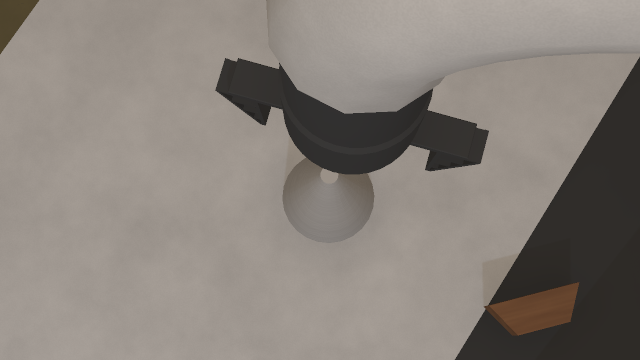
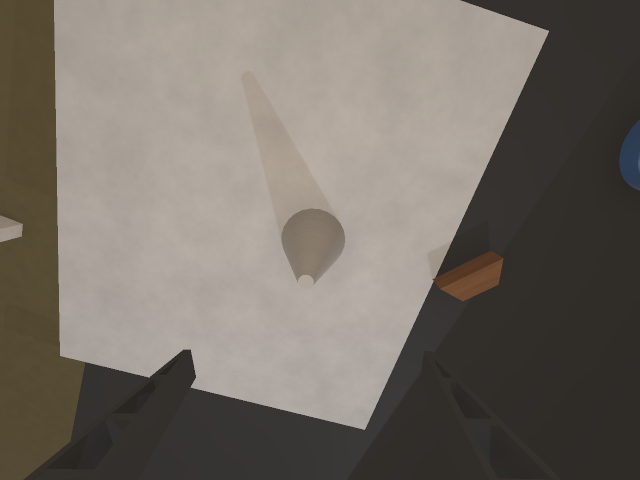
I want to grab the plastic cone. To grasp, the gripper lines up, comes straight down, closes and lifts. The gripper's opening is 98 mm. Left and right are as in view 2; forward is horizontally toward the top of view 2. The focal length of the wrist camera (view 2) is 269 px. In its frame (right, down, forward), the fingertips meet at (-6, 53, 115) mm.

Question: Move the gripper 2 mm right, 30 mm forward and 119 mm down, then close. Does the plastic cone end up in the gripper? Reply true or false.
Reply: false

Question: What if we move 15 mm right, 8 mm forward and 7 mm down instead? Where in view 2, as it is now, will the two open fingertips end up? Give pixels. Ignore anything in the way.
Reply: (231, 338) and (452, 339)

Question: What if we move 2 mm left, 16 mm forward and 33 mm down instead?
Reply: (214, 293) and (400, 293)
